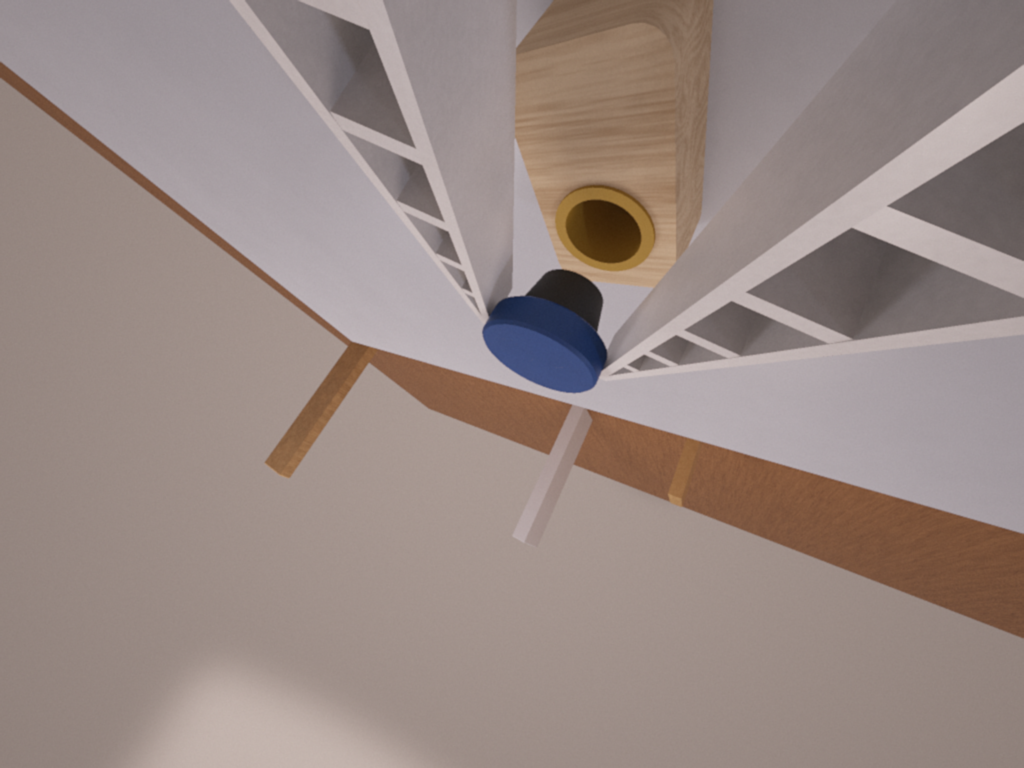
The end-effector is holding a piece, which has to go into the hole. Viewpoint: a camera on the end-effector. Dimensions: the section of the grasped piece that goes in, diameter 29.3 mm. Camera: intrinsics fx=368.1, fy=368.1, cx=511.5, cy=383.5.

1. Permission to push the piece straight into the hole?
Yes. It's lined up and straight, so slide it straight in.
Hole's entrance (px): [602, 234]
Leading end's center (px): [571, 293]
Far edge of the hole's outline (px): [589, 258]
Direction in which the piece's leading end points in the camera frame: [0.44, -0.84, 0.31]
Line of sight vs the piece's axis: 56°
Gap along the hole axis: 29.1 mm
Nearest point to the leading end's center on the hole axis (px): [571, 293]
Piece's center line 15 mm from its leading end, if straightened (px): [553, 327]
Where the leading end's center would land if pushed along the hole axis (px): [601, 234]
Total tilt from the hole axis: 0°
